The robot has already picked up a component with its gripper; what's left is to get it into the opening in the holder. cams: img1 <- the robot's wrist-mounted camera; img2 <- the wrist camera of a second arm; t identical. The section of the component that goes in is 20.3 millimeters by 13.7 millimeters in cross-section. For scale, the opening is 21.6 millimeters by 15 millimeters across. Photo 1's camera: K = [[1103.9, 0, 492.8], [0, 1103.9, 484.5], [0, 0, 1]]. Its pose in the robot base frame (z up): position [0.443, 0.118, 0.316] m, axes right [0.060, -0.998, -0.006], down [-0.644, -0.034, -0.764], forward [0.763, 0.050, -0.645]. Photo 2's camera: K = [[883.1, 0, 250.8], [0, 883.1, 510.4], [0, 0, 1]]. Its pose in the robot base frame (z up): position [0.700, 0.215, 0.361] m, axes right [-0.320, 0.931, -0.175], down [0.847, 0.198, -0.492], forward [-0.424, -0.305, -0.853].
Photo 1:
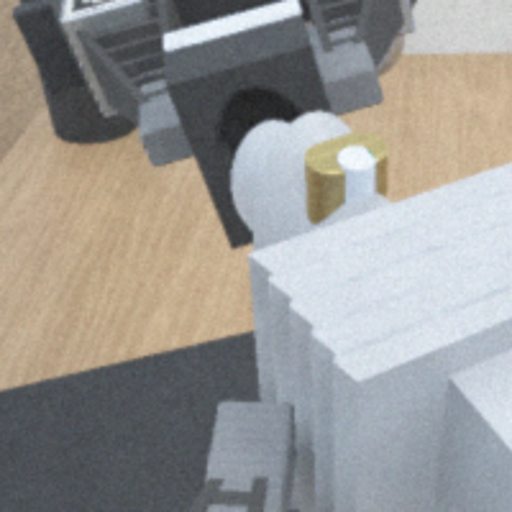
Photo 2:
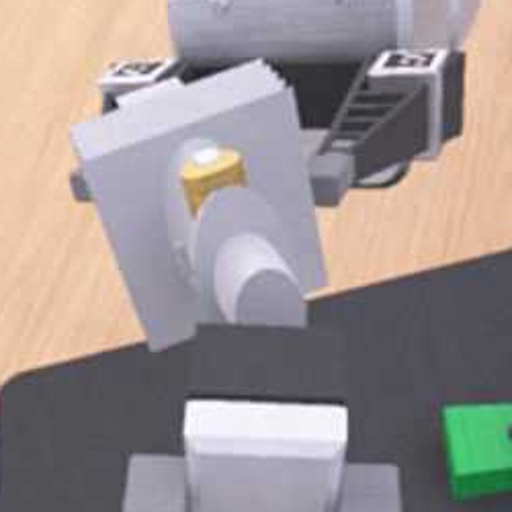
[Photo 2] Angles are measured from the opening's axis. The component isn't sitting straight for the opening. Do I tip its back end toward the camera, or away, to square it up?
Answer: Toward
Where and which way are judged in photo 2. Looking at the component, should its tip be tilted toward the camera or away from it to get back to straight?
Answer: away
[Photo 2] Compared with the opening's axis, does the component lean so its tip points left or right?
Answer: right
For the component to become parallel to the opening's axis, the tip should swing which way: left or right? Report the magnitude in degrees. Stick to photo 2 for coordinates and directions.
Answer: left, 19°
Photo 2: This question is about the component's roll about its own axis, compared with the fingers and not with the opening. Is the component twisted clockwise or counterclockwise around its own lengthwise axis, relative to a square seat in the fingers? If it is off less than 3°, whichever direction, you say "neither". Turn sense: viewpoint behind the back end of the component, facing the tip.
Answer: clockwise
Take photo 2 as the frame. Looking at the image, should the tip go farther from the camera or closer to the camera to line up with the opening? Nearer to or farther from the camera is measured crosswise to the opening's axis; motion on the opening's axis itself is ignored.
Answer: farther
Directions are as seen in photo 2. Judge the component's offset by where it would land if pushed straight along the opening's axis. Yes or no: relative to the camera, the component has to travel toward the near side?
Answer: No
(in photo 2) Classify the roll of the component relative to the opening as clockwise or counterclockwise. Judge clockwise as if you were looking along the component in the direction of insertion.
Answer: clockwise
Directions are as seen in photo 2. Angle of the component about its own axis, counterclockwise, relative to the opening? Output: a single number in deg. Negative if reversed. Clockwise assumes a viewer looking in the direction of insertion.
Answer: -12
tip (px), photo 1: (269, 175)
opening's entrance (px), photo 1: (269, 153)
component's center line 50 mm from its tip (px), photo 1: (447, 384)
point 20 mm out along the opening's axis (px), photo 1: (280, 210)
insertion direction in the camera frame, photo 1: [-0.23, -0.66, 0.72]
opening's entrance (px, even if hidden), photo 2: (267, 386)
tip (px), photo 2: (271, 316)
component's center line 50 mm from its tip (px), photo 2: (201, 206)
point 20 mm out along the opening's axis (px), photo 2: (270, 303)
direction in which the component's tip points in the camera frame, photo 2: [0.29, 0.64, -0.71]
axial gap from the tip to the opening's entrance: 13.7 mm
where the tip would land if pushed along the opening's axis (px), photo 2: (269, 375)
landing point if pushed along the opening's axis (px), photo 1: (262, 137)
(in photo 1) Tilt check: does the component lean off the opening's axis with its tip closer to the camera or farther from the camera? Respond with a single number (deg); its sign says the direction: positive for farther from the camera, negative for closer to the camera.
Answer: -14
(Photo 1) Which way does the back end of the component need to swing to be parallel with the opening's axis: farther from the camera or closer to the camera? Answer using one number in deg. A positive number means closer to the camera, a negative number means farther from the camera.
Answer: 14
